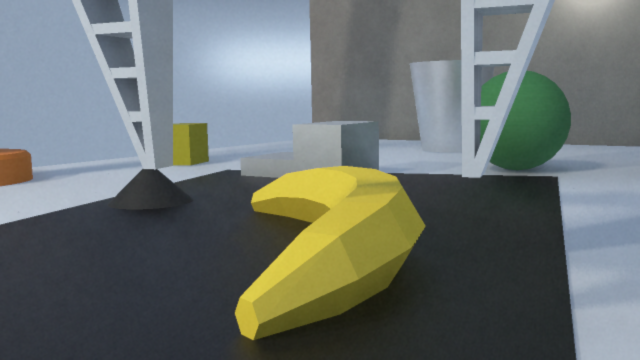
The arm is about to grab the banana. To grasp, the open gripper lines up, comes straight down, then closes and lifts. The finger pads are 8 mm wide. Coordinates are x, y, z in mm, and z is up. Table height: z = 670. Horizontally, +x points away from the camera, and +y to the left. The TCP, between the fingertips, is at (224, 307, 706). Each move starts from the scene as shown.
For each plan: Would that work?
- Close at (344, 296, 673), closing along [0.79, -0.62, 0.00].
Yes.
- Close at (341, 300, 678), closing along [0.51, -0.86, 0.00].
Yes.
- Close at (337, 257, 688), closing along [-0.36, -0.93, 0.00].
No.
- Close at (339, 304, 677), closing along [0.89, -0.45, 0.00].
Yes.
